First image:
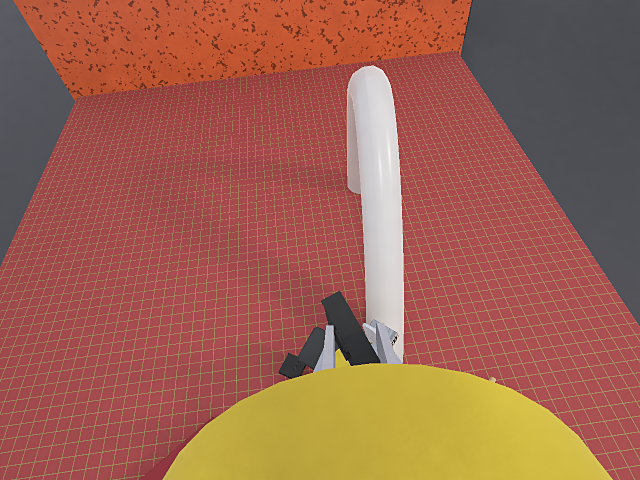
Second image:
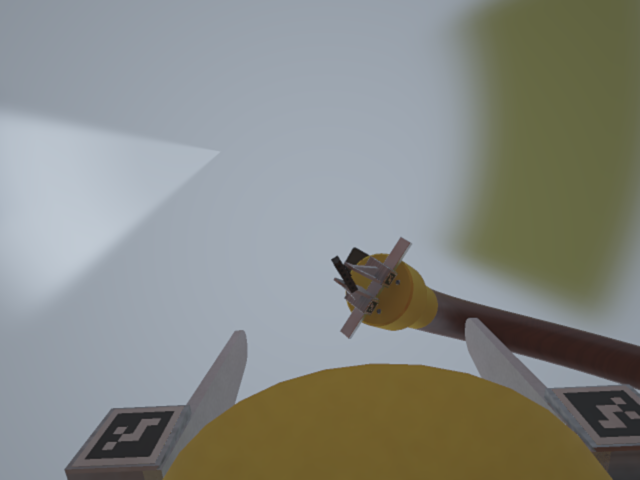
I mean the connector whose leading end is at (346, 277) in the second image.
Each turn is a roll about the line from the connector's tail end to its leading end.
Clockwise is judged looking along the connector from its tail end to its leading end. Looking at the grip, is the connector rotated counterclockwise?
Yes

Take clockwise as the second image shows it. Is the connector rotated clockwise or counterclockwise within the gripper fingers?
Clockwise

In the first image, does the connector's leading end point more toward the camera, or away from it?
Away
